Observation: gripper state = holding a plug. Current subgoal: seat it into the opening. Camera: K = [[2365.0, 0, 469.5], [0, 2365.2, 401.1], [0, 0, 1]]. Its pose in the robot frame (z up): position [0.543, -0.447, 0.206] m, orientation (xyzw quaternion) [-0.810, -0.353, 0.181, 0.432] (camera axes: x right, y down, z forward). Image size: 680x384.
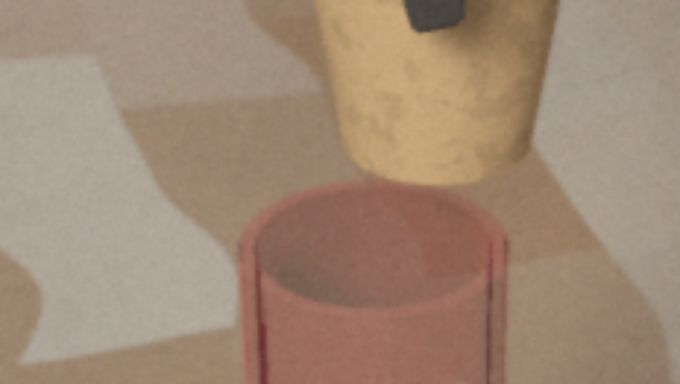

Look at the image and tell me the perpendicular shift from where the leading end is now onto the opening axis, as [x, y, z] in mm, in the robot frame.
[-5.7, -2.9, 0.0]
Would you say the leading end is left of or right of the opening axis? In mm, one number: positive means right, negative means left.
5.9
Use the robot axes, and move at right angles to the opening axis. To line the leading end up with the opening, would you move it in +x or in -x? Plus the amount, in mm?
5.7 mm -x
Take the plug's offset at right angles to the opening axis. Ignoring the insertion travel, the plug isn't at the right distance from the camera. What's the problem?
It's too close to the camera.
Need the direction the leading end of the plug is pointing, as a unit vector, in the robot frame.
[0.00, 0.00, -1.00]
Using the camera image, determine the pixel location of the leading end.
(436, 139)
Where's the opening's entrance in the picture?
(373, 245)
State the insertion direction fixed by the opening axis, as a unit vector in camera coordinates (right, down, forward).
[-0.01, 0.83, 0.56]
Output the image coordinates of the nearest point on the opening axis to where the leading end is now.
(372, 127)
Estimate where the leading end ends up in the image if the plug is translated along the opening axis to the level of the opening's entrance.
(435, 257)
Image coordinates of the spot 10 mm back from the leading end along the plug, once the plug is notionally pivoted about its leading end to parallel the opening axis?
(437, 39)
